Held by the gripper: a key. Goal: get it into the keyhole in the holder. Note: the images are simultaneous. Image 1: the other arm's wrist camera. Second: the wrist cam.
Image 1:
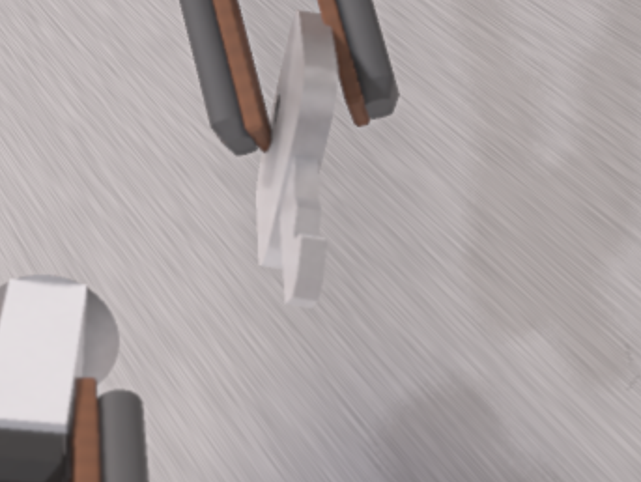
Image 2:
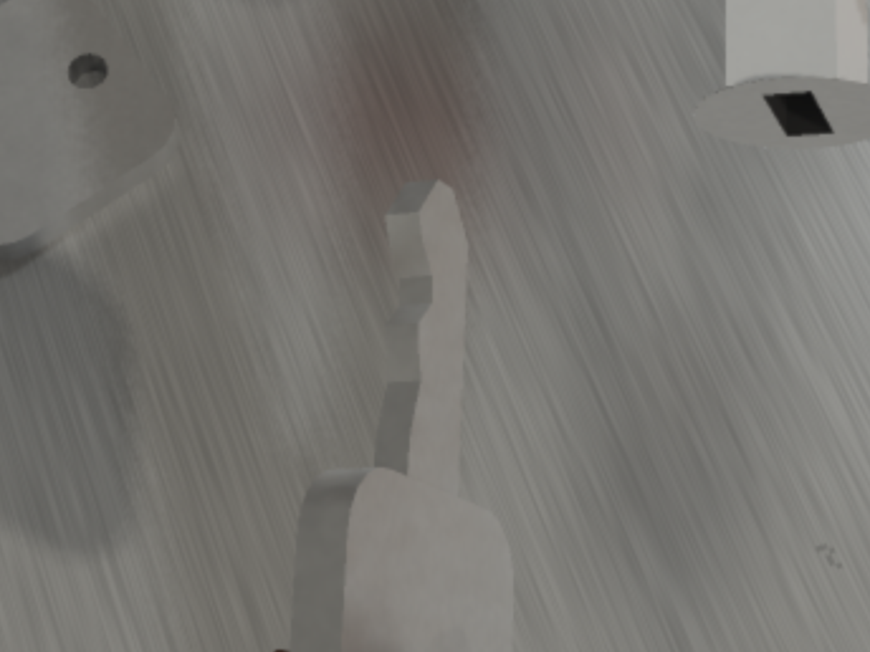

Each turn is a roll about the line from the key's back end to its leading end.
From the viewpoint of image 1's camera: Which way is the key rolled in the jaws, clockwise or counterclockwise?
Clockwise

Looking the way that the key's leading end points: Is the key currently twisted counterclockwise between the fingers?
Yes

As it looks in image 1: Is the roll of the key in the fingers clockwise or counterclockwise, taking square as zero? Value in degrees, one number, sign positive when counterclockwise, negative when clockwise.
-28
